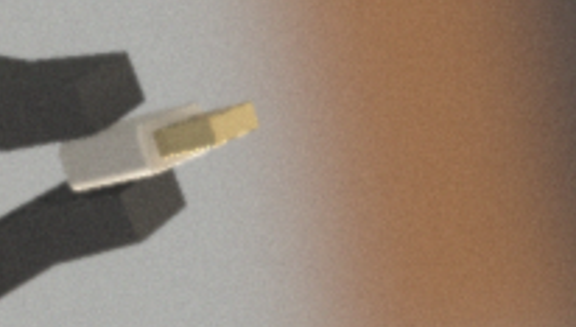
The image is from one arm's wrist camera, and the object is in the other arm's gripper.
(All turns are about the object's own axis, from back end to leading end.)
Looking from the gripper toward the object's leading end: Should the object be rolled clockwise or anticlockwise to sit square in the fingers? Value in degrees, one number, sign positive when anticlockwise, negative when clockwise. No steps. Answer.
-9
